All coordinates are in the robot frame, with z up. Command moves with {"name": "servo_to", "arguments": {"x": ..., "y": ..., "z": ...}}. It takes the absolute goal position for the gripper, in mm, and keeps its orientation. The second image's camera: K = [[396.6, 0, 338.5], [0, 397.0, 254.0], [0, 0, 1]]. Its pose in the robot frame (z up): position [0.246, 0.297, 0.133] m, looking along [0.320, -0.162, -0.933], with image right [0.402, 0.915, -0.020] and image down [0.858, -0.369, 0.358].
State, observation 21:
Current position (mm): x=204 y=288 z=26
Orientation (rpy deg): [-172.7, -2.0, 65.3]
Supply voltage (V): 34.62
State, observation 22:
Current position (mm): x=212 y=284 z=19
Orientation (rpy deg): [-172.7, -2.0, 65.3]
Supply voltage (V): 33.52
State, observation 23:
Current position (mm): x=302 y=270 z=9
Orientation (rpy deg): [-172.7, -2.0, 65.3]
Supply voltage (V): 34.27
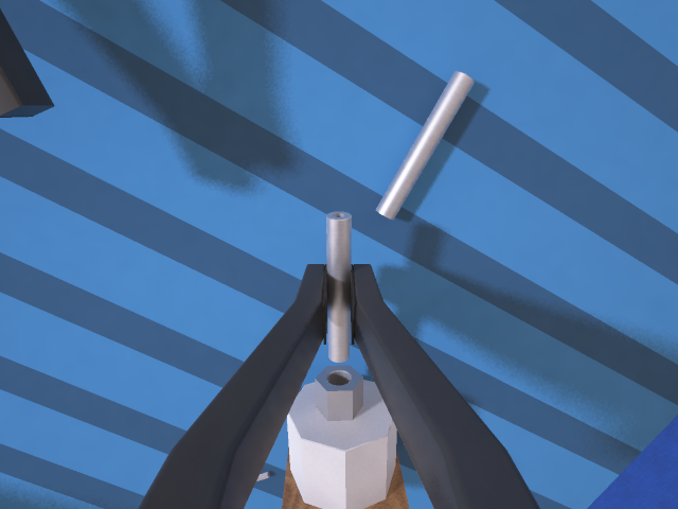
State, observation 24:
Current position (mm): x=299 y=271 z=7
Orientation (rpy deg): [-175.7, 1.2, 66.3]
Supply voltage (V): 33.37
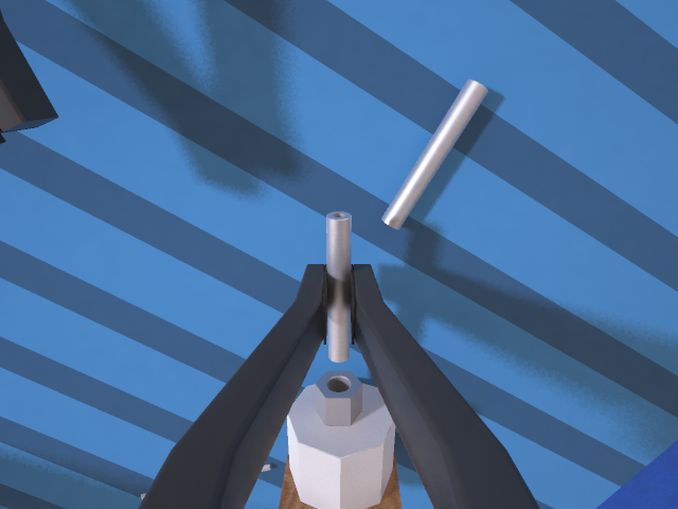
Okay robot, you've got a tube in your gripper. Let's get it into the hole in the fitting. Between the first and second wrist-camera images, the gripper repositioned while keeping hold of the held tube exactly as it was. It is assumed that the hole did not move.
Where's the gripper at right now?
x=299 y=271 z=7

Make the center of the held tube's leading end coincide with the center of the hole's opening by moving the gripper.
{"name": "servo_to", "arguments": {"x": 311, "y": 266, "z": 6}}

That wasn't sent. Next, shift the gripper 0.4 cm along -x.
{"name": "servo_to", "arguments": {"x": 295, "y": 271, "z": 7}}

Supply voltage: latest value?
33.37 V
